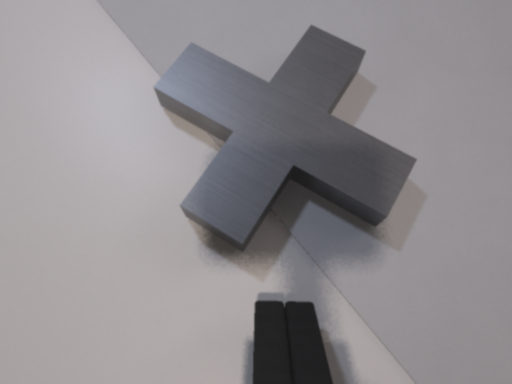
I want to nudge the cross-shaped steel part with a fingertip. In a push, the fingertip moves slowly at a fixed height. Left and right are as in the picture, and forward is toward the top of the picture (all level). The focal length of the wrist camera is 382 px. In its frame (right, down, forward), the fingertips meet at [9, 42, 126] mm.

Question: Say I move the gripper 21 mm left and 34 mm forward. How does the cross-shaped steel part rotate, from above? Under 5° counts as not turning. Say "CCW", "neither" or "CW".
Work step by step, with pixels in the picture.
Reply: The push goes from [283, 319] to [223, 218].
In the picture, it goes mostly up.
The center of mass is at [279, 130].
The push's line passes left of the center of mass.
Pushing up, left of the center of mass, turns it clockwise.
Answer: CW
